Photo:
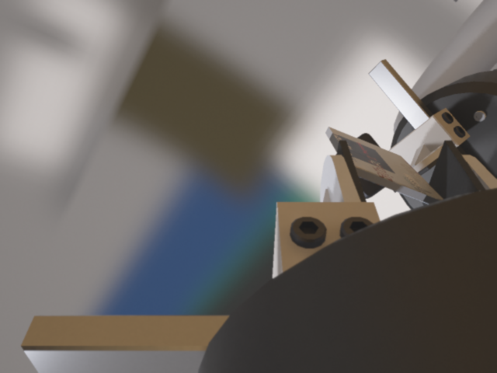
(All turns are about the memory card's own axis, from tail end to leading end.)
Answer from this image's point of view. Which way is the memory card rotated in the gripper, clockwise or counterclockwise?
Clockwise
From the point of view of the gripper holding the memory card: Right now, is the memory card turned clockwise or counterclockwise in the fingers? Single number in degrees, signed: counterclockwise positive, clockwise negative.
-21.9
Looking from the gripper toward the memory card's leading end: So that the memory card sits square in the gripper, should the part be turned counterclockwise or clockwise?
Counterclockwise
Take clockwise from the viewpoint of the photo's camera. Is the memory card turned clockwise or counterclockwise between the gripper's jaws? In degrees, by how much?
Clockwise, 21.9°
